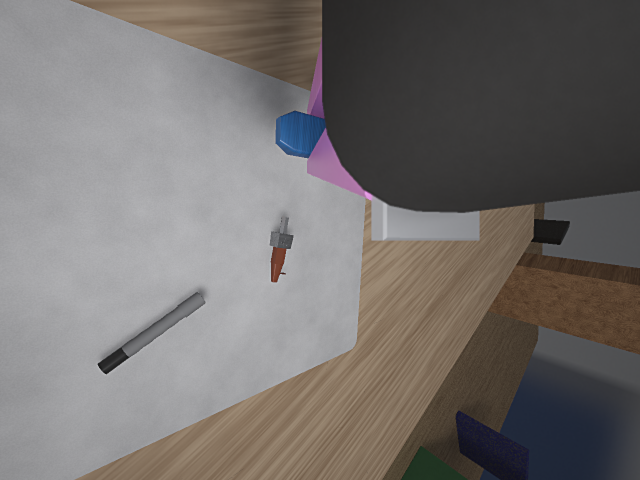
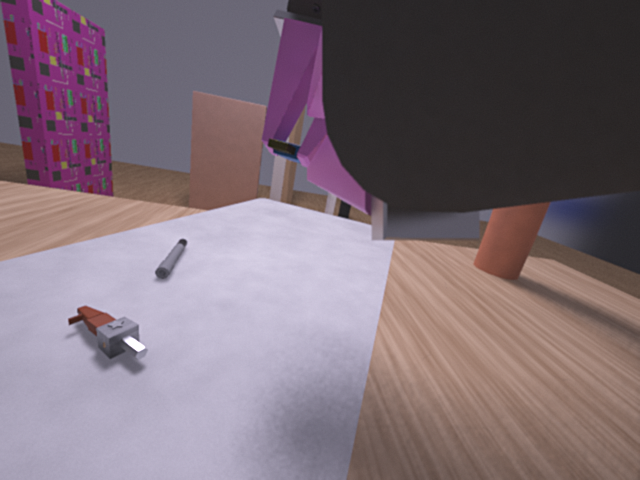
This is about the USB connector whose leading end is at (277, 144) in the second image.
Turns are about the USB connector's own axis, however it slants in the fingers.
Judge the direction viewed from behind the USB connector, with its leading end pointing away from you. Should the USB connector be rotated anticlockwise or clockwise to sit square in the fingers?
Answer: Anticlockwise
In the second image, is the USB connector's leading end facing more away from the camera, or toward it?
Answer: Toward
